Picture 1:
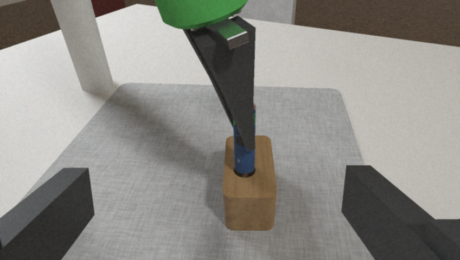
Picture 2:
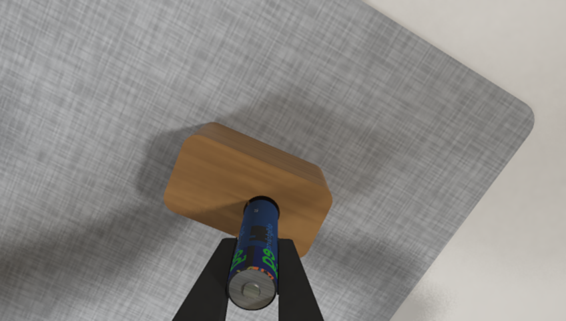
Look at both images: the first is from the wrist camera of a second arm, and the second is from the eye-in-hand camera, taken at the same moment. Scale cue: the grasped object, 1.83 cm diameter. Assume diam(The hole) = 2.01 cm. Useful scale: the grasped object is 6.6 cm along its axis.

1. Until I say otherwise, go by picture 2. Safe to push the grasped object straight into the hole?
Yes. It's lined up and straight, so guide it straight in.
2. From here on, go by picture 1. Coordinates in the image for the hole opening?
(244, 169)
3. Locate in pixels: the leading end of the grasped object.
(244, 167)
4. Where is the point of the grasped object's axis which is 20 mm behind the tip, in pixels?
(244, 150)
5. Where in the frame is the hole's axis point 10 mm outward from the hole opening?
(244, 161)
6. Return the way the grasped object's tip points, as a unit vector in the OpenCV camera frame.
[0.03, 0.81, 0.59]
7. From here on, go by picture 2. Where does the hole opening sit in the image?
(261, 212)
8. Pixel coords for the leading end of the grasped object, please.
(261, 215)
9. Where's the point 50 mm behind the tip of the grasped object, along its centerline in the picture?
(254, 266)
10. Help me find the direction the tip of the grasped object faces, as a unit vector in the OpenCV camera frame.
[0.00, -0.26, 0.97]
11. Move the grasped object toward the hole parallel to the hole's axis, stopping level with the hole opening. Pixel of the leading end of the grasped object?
(261, 212)
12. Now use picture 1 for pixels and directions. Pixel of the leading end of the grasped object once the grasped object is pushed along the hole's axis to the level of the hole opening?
(244, 169)
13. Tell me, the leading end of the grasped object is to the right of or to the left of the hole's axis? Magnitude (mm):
0.0 mm
